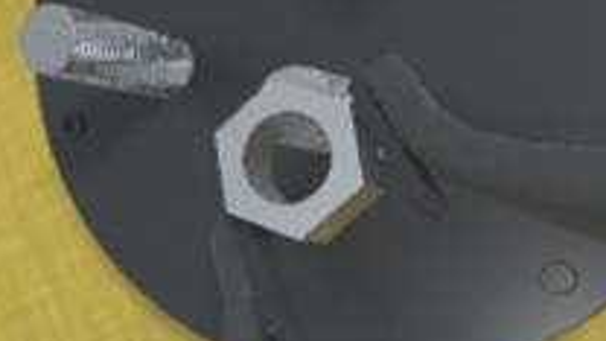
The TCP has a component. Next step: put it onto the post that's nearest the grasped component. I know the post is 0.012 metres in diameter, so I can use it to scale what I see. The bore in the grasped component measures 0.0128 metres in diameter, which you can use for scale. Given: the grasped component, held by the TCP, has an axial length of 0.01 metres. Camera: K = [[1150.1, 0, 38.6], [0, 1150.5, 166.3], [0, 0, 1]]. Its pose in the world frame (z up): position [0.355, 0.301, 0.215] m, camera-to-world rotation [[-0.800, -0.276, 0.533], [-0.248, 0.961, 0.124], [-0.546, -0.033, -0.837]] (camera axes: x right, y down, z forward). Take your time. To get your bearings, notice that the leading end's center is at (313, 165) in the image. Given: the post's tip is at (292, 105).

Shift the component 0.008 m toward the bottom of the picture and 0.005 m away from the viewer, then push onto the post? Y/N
No. That move goes the wrong way. Swing the component's back end 3.6° toward the bottom of the picture, pivoting on its leading end. Shift the component 0.008 m toward the top of the picture and 0.005 m away from the viewer. Then push it straight on.

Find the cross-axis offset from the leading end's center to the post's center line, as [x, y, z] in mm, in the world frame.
[5.9, -7.4, 0.0]

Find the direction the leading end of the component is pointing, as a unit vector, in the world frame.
[-0.03, 0.06, -1.00]
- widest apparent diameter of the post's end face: 80 px
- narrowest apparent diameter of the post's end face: 75 px
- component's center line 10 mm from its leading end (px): (286, 158)
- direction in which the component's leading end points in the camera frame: [0.55, 0.10, 0.83]
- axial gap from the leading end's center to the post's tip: 0.001 m
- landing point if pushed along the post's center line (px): (316, 165)
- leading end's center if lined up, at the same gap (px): (289, 105)
